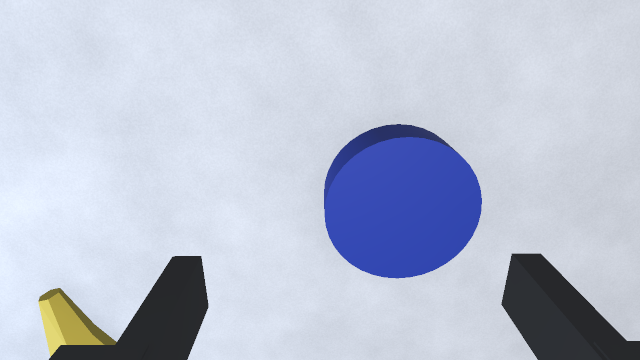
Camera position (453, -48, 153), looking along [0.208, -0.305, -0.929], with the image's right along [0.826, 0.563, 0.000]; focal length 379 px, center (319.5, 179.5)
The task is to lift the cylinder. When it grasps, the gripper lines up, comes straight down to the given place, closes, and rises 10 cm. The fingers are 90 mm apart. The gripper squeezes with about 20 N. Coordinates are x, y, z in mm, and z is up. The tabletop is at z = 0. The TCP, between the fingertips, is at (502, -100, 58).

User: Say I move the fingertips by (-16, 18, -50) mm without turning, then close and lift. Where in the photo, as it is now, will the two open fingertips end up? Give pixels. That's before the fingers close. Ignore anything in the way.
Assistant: (227, 153) and (452, 151)

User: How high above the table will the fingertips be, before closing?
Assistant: 8 mm

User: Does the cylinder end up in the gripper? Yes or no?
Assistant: No

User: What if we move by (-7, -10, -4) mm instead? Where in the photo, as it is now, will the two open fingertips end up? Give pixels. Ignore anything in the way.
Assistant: (173, 284) and (459, 282)

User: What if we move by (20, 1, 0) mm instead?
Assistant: (265, 307) and (555, 305)

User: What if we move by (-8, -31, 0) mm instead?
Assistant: (137, 334) and (417, 332)

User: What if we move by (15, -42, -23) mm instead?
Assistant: (206, 335) and (431, 334)

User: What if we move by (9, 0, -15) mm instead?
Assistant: (242, 265) and (504, 263)

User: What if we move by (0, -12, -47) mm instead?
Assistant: (224, 230) and (435, 228)

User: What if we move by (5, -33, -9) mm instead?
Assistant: (180, 335) and (436, 333)
